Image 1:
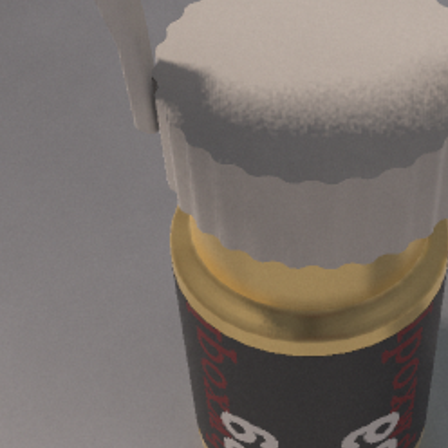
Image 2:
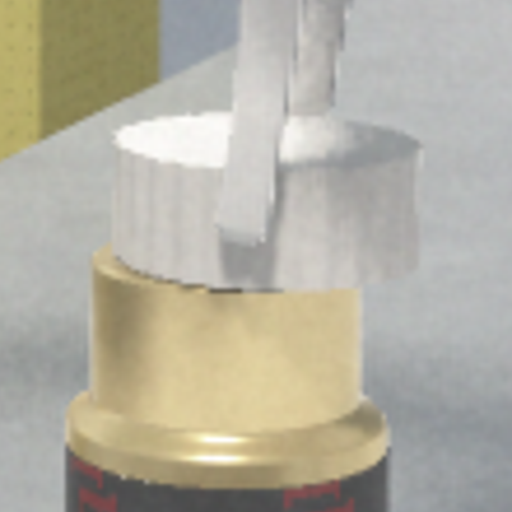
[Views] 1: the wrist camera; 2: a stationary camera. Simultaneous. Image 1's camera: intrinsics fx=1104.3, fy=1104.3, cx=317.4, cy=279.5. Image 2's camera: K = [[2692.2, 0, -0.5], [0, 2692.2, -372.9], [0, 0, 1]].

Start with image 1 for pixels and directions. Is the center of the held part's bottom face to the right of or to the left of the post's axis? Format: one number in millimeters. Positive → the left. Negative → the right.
-1

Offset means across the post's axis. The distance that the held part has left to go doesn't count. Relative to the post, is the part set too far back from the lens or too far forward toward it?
Too far forward toward the lens, 6 mm.

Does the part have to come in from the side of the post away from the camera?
No

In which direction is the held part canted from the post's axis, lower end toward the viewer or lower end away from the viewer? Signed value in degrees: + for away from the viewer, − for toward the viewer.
1
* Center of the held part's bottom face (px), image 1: (317, 151)
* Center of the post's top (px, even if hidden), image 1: (309, 126)
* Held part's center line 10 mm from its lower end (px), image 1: (317, 99)
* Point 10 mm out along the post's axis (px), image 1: (308, 74)
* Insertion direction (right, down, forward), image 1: [0.00, 0.63, 0.77]
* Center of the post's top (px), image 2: (225, 256)
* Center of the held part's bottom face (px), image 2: (265, 254)
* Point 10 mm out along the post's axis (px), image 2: (225, 186)
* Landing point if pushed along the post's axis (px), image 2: (265, 256)
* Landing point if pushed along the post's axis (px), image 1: (317, 153)
